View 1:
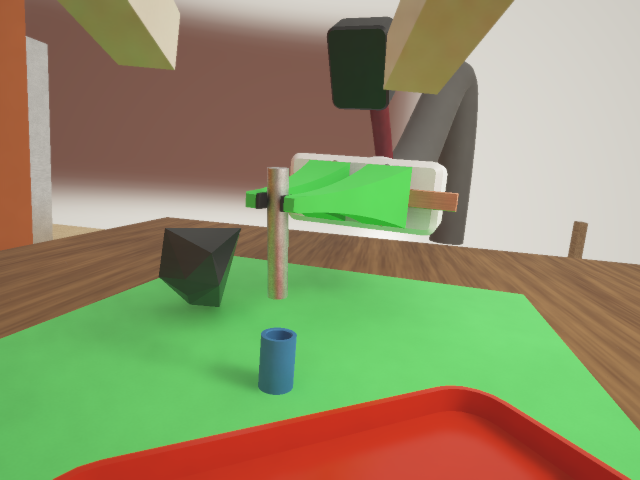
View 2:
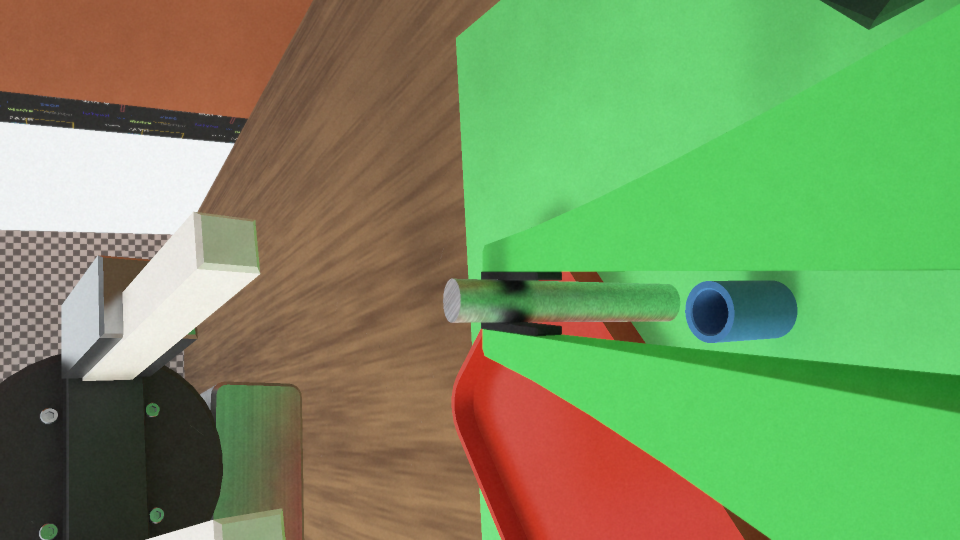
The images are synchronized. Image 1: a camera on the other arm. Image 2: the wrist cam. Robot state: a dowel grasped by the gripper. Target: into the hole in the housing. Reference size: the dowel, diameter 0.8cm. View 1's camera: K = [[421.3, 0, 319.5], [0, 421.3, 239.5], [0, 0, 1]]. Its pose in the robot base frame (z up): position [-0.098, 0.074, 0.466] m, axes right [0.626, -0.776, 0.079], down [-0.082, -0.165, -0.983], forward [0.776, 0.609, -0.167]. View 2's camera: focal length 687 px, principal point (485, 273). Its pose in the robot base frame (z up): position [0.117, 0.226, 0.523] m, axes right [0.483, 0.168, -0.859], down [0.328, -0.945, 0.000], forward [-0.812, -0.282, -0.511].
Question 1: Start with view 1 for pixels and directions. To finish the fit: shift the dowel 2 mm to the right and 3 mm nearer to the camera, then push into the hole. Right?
No. Swing the dowel's tail end 3° to the right and 4° further from the camera, pivoting on its tip. Then make that move, and guide it straight in.
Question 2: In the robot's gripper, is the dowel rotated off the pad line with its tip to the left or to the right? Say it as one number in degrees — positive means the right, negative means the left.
+1
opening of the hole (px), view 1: (279, 334)
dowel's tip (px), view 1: (277, 295)
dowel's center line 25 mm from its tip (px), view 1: (277, 234)
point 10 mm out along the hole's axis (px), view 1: (280, 310)
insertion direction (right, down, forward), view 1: [-0.08, 0.98, 0.17]
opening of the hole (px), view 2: (708, 311)
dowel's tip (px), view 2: (667, 302)
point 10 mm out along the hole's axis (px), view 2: (677, 313)
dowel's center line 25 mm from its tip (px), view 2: (568, 301)
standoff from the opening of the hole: 15 mm
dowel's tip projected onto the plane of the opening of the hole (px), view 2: (715, 301)
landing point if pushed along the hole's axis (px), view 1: (275, 331)
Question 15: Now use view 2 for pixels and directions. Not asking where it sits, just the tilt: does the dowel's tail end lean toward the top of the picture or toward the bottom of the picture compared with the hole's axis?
up
